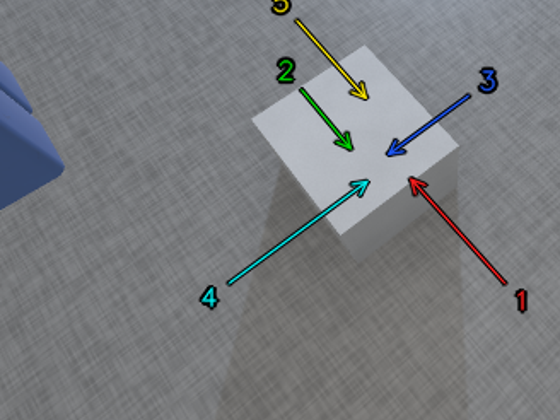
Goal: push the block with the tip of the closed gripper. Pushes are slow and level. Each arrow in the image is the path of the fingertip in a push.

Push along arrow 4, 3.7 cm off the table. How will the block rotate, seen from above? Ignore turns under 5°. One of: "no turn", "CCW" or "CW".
CCW
